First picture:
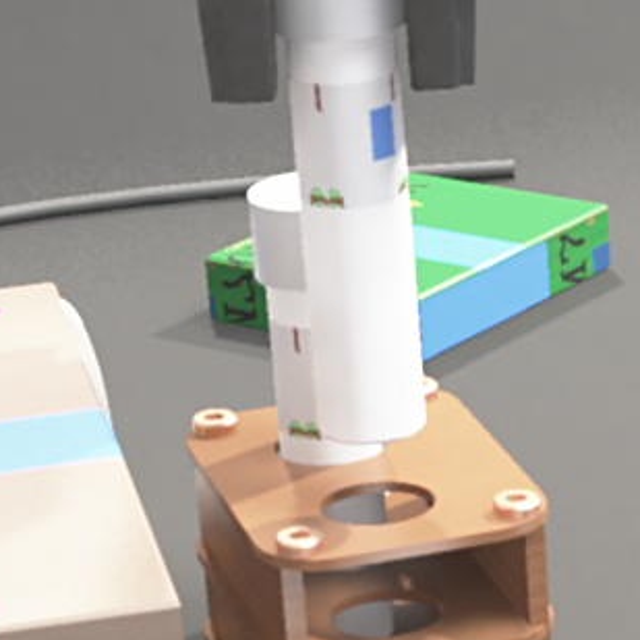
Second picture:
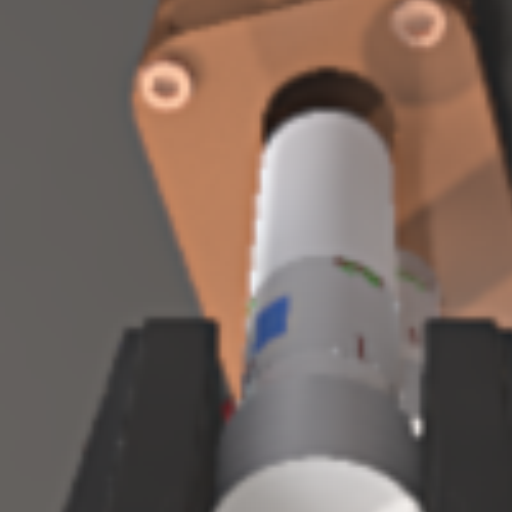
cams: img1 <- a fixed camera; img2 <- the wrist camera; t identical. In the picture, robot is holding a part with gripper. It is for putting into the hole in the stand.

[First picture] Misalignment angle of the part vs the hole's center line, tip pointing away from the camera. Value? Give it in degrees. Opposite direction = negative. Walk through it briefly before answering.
If it were straight, the part would be seen about 69° from end-on
It's seen about 70° from end-on
Its back end leans 70 - 69 = 1° away from the camera, so its tip points towards the camera
=> -1

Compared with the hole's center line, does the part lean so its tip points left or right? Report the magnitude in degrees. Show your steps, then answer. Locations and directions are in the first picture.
Tip at (372, 428)
50 mm back along its center line: (345, 90)
If it were straight, that would be at (346, 91)
The difference has a component of 1.5 px left
At about 7.18 px/mm, that's 1.5 / 7.18 = 0.2 mm
Its back end leans asin(0.2 / 50) = 0° that way
=> 0 degrees

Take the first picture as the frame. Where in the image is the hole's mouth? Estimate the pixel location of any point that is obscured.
(377, 503)

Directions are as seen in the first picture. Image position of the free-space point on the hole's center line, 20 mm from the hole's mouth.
(367, 374)

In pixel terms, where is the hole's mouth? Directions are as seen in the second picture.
(328, 129)

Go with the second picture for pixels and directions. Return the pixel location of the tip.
(326, 167)

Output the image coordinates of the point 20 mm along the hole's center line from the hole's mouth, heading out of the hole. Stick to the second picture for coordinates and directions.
(326, 202)

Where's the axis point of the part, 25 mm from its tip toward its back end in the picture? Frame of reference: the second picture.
(324, 270)

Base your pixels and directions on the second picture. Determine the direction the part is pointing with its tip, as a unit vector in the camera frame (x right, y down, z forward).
[-0.01, -0.46, 0.89]

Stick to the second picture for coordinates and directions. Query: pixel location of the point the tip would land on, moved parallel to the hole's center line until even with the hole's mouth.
(328, 126)

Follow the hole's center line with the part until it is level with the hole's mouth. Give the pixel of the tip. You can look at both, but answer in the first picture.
(377, 504)

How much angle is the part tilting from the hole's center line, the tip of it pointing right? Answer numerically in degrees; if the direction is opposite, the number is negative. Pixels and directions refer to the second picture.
0
